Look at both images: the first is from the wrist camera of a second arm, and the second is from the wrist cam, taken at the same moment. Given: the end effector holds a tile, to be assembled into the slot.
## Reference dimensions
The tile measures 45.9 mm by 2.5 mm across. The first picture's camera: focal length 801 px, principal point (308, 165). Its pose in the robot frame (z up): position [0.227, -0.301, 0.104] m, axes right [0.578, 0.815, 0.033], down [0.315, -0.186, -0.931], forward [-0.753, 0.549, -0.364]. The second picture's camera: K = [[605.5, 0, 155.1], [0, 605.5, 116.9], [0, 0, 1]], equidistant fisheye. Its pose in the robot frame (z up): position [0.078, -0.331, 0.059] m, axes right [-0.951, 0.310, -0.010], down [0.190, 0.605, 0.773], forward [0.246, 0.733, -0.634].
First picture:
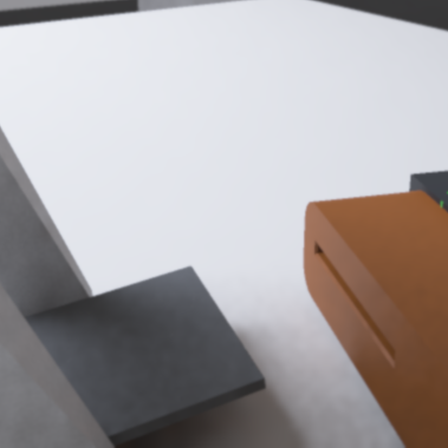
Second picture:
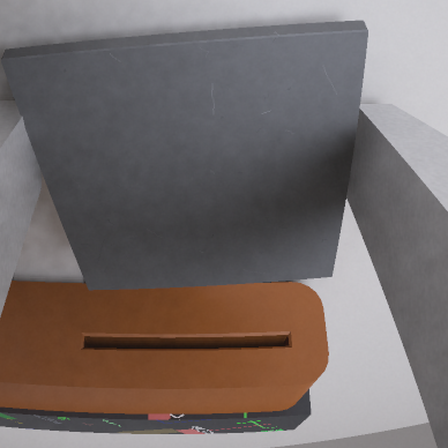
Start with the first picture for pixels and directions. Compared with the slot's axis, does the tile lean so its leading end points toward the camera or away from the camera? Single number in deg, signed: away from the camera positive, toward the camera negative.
1
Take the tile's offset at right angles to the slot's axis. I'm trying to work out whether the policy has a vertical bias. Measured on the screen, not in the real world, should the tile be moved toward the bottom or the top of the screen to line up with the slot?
Top
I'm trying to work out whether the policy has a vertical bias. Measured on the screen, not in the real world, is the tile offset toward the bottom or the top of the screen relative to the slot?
Bottom
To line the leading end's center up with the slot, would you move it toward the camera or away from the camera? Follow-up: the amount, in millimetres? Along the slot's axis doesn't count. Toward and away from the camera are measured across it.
5 mm toward
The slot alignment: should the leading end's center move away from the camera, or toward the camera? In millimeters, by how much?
5 mm toward
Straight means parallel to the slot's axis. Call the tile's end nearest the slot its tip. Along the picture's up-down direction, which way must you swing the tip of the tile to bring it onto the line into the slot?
Downward
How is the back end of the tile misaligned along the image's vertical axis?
Tilted down
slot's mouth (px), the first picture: (349, 296)
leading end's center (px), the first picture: (224, 319)
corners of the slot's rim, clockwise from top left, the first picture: (315, 243), (393, 351), (392, 364), (315, 253)
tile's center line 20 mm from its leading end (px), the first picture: (131, 351)
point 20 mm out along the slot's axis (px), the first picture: (259, 309)
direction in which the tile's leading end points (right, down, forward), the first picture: [0.90, -0.25, 0.34]
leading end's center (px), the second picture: (209, 280)
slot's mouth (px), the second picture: (186, 342)
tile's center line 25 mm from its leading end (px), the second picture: (200, 196)
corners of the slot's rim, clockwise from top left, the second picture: (84, 335), (288, 333), (289, 345), (83, 346)
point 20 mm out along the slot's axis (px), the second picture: (190, 310)
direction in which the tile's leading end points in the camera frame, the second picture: [0.13, 0.73, 0.67]
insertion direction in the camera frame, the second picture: [0.01, 0.63, 0.77]
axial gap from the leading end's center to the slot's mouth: 26 mm
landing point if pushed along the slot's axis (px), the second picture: (202, 327)
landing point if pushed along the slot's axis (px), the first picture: (343, 302)
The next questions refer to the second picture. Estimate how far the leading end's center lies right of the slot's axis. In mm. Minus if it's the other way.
3
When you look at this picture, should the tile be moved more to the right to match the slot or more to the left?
left
